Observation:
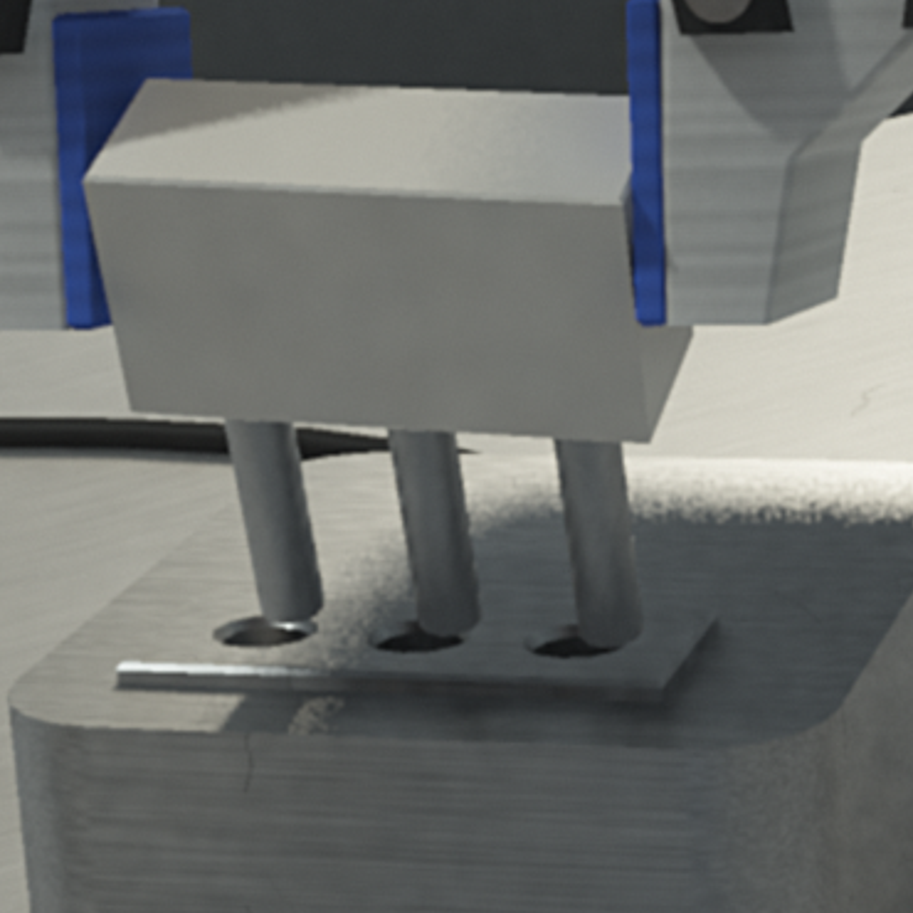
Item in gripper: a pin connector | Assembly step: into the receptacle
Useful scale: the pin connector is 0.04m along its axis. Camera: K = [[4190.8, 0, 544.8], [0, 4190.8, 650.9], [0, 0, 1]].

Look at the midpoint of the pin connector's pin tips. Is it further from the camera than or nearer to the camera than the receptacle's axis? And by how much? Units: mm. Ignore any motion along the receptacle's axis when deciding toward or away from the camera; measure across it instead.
Nearer, 5 mm
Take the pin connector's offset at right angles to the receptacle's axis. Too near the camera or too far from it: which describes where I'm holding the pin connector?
Too near the camera.
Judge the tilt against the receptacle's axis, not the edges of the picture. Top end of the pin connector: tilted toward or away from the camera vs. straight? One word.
toward
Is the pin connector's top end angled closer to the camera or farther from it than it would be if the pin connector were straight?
It's angled closer to the camera.
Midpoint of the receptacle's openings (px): (419, 635)
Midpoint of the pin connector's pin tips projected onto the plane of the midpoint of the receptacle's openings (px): (453, 653)
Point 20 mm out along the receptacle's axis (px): (400, 371)
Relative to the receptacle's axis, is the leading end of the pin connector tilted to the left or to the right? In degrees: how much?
Right, 4°
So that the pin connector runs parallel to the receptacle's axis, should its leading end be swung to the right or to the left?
Left
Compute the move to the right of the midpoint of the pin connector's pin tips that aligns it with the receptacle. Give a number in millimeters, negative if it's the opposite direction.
-2
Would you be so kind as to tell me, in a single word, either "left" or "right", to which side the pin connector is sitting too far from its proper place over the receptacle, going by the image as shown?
right
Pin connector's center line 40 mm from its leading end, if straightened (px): (412, 65)
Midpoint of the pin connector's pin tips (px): (450, 615)
